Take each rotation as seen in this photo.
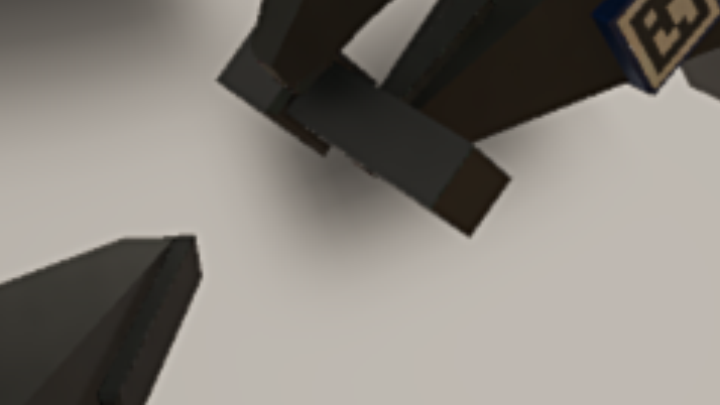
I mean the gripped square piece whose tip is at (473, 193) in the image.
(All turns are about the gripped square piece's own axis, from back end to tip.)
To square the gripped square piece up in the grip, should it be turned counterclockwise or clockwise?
clockwise
